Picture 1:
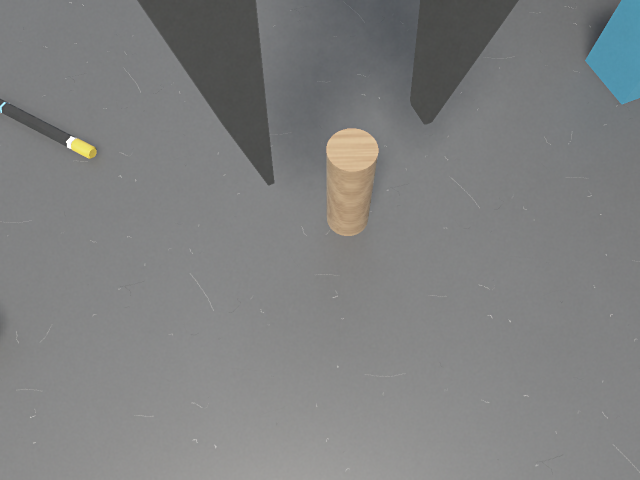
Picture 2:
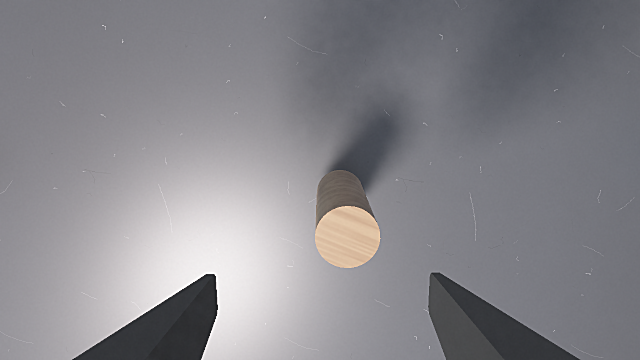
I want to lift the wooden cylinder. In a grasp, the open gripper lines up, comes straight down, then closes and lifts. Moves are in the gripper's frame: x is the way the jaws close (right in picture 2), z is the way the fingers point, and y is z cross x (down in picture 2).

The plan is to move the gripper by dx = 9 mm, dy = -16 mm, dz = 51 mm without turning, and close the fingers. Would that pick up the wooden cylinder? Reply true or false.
true
